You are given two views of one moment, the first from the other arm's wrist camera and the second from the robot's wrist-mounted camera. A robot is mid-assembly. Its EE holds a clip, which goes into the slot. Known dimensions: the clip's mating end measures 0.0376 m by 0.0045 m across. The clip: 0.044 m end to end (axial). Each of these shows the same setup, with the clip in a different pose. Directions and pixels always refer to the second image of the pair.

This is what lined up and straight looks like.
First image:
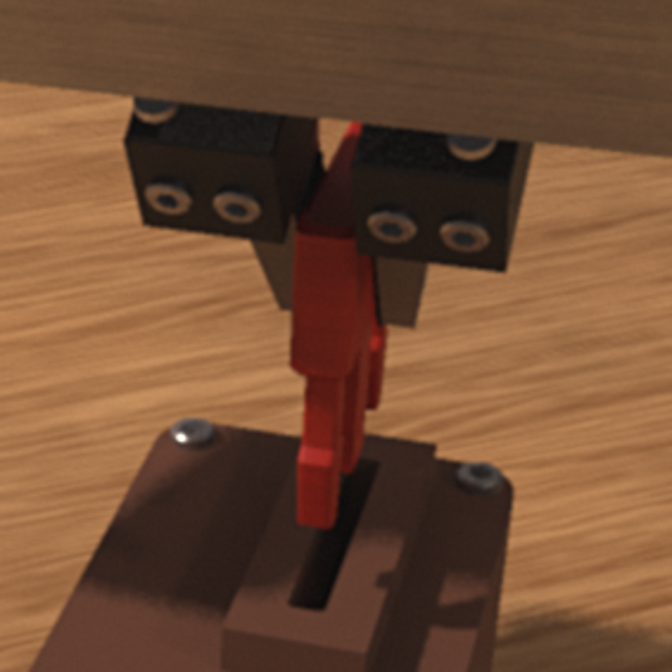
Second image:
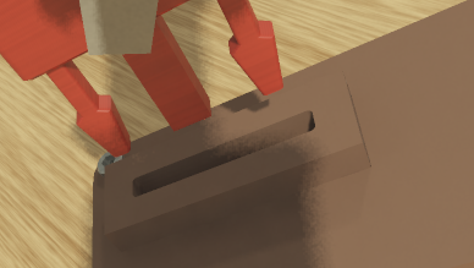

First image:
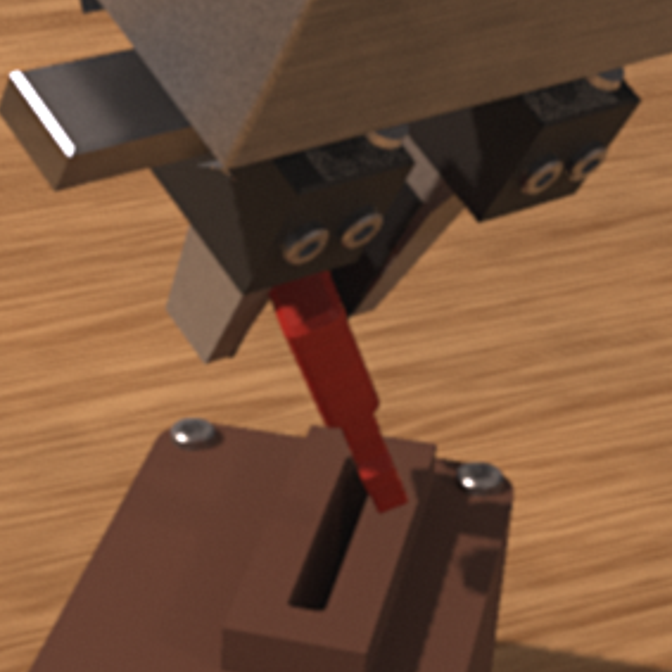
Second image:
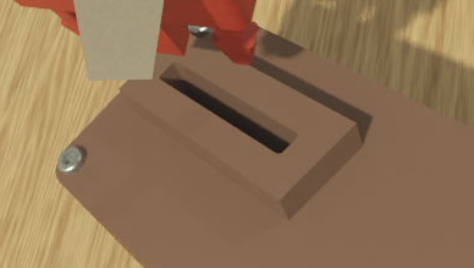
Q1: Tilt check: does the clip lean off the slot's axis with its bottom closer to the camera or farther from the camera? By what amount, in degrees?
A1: Farther, 27°
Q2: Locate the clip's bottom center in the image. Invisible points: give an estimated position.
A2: x=169, y=42
